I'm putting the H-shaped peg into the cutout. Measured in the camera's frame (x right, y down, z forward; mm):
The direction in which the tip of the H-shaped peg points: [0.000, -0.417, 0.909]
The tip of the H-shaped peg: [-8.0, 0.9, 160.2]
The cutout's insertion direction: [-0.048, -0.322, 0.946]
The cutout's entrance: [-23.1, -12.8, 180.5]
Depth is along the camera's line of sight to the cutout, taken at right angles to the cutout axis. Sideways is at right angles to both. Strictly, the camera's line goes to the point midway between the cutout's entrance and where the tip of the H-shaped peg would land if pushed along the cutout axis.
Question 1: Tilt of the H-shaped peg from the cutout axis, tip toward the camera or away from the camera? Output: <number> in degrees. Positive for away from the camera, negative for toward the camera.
-6

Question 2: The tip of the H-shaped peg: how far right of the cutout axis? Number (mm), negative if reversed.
14.7

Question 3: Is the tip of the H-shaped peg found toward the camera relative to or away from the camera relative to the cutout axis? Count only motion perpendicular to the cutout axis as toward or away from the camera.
Away

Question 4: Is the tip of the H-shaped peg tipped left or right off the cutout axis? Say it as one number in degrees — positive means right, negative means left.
2
